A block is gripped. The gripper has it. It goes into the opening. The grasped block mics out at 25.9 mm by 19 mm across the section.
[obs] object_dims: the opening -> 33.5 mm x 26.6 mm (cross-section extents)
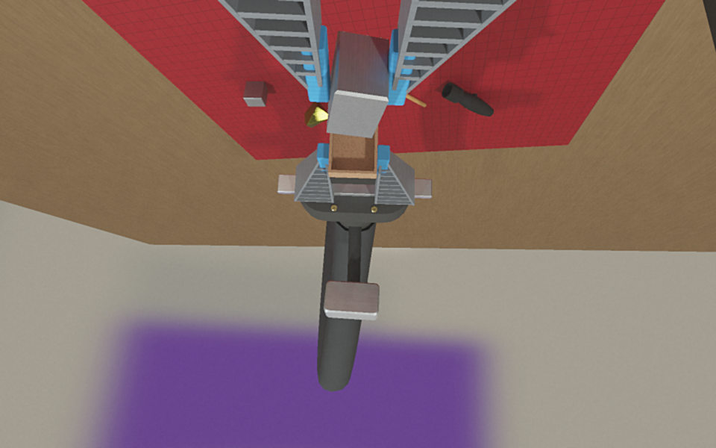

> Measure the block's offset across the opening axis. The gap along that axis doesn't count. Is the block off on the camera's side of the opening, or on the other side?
the camera's side
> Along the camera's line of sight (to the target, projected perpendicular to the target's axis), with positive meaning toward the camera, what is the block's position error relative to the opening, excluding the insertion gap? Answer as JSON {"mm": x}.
{"mm": 13.4}
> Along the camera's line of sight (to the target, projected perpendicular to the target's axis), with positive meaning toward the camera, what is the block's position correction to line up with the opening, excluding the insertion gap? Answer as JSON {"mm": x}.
{"mm": -13.4}
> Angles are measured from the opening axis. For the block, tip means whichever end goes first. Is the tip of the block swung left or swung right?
It's swung left.
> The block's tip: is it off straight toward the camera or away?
Toward, by 4°.
